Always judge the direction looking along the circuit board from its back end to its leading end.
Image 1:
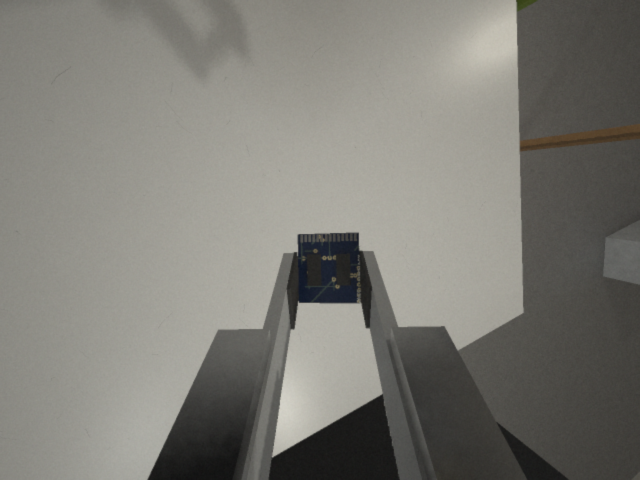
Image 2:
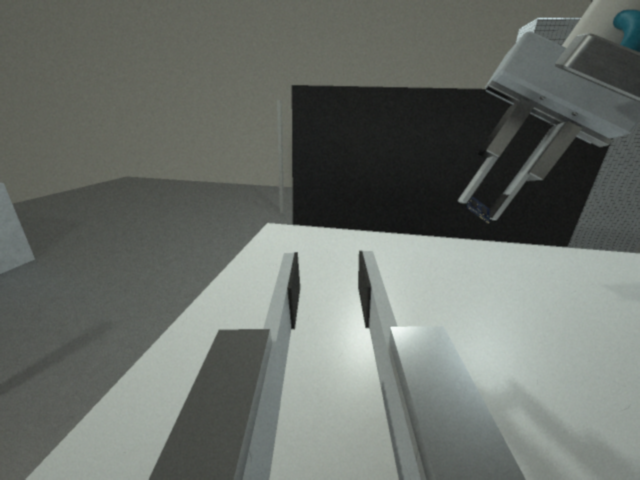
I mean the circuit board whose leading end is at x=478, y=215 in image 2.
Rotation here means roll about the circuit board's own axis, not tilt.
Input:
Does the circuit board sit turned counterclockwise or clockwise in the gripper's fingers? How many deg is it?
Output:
Counterclockwise, 7°
